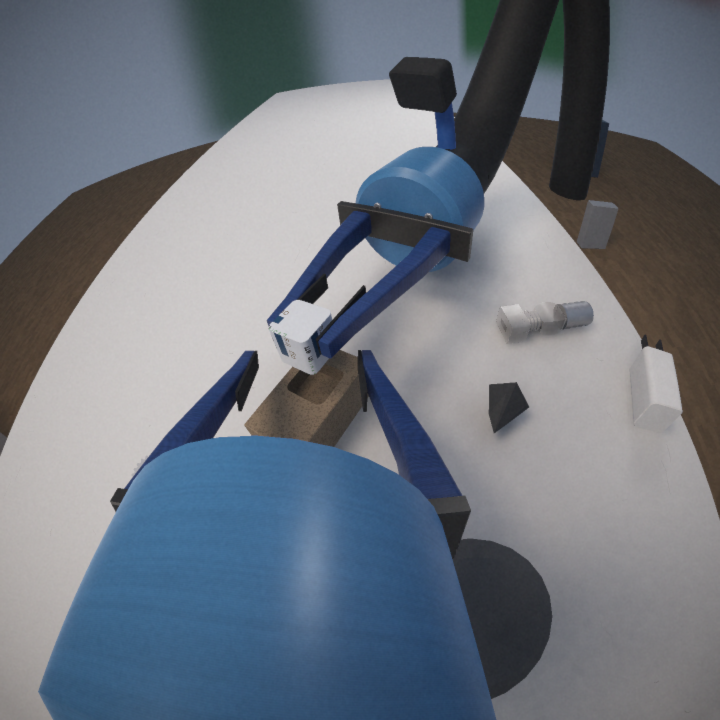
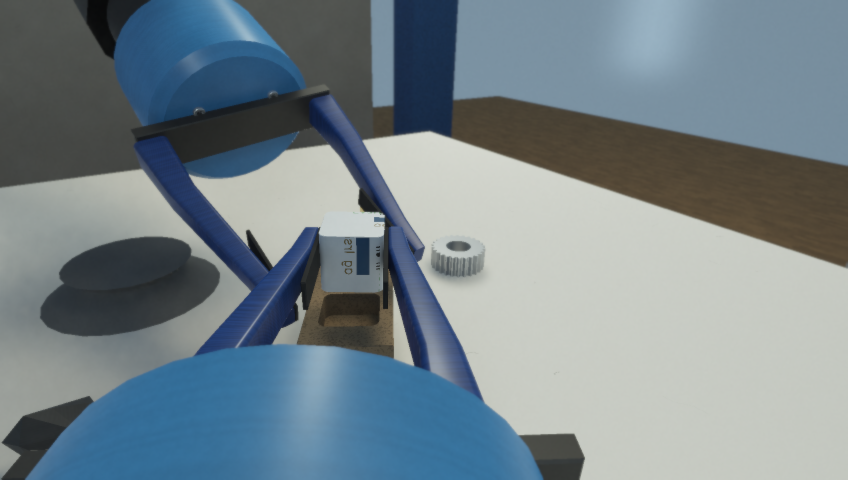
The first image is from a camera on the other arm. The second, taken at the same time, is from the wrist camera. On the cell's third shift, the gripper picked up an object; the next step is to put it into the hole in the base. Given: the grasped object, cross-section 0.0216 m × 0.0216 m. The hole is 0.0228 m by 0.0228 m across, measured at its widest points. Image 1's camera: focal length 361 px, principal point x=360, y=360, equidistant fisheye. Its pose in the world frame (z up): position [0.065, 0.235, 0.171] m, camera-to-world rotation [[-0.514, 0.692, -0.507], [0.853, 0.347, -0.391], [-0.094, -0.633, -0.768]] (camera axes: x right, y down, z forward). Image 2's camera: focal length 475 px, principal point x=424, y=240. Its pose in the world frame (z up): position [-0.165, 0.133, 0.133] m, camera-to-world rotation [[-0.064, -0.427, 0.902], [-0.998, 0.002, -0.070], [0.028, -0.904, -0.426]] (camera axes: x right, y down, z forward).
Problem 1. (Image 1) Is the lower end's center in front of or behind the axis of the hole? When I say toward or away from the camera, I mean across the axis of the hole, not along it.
Behind

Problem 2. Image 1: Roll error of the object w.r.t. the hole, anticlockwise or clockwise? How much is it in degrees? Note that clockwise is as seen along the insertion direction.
0 deg

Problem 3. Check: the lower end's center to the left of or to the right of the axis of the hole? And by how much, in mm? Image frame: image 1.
1.5 mm right

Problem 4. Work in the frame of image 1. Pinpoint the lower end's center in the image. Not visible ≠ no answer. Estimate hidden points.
x=309, y=352

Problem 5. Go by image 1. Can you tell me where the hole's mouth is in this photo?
x=315, y=380

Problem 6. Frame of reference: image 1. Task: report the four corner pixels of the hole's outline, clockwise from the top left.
x=310, y=357, x=346, y=372, x=320, y=406, x=284, y=388

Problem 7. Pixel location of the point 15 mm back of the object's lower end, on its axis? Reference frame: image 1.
x=302, y=329

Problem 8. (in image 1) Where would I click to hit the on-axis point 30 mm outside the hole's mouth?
x=302, y=340

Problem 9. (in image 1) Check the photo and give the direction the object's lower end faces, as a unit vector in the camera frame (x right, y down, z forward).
[0.11, 0.64, 0.76]

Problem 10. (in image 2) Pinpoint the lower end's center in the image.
x=354, y=276

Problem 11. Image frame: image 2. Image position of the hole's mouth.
x=350, y=309

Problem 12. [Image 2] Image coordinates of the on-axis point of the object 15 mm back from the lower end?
x=353, y=240

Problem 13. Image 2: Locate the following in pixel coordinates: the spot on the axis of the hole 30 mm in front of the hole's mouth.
x=347, y=239

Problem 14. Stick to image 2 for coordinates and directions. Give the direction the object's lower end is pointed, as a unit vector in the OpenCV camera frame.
[-0.05, 0.90, 0.43]

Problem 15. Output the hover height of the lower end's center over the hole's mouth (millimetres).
16.6

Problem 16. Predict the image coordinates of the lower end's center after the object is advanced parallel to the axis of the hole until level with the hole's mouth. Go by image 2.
x=355, y=314

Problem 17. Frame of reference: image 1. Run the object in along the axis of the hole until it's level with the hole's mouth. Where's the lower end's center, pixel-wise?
x=316, y=373
